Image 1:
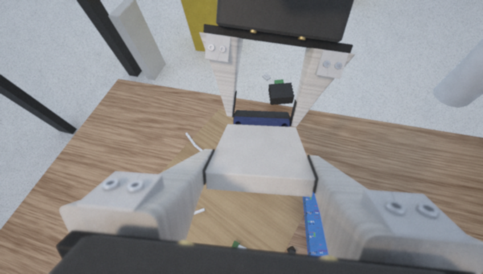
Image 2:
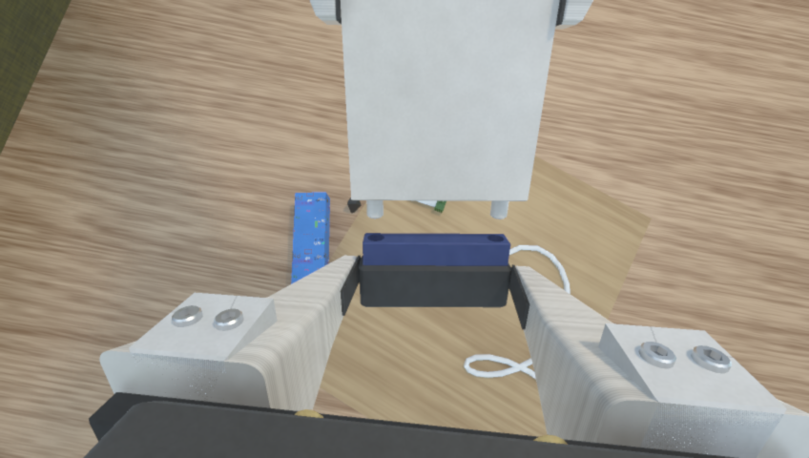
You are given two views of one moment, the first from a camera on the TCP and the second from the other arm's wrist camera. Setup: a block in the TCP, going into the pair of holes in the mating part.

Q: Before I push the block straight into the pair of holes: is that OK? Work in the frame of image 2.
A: Yes. It's lined up and straight, so guide it straight in.

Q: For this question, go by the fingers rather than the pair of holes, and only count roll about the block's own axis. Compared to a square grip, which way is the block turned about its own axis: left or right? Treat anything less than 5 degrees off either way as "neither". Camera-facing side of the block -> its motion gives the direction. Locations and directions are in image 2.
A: neither

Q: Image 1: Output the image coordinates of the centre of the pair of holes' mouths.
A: (261, 125)

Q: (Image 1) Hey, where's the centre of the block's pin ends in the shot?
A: (260, 128)

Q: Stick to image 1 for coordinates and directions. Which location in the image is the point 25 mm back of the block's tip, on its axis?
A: (260, 141)

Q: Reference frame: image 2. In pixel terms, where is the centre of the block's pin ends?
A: (436, 216)

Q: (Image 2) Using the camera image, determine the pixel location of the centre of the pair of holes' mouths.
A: (435, 237)

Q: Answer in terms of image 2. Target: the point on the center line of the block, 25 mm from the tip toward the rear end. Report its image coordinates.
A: (440, 135)

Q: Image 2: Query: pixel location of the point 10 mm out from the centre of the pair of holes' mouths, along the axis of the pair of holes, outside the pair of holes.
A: (437, 208)

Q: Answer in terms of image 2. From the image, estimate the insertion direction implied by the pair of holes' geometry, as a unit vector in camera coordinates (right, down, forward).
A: [-0.01, 0.92, 0.40]

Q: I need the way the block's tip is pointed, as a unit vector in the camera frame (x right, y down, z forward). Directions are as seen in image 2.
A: [-0.01, 0.92, 0.40]

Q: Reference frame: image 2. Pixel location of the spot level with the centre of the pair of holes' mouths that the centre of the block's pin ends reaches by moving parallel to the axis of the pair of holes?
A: (435, 238)

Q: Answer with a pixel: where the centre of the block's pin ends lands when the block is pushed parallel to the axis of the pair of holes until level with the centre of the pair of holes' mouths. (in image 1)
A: (261, 125)
